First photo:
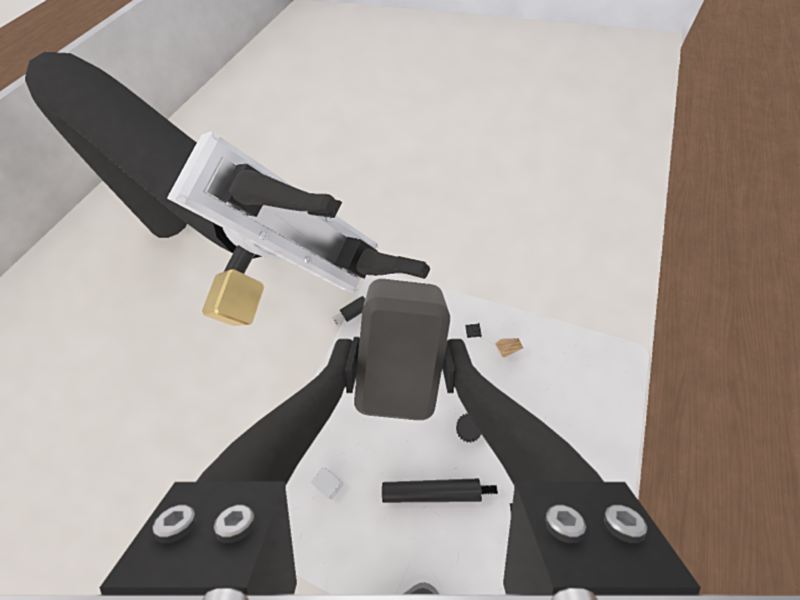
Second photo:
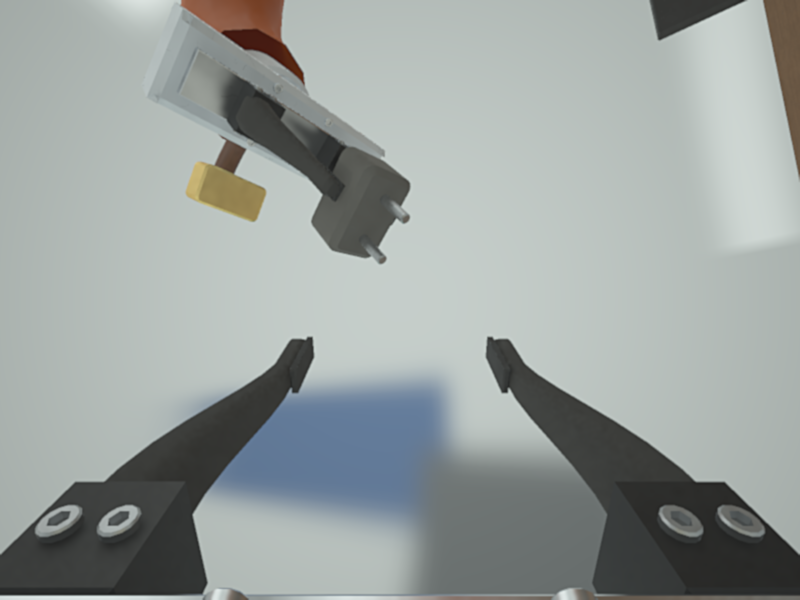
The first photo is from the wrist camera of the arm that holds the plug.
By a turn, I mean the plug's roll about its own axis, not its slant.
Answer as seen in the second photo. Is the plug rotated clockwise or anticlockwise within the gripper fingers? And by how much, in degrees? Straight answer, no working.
7 deg anticlockwise
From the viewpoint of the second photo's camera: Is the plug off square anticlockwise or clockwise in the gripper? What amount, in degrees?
7 deg anticlockwise
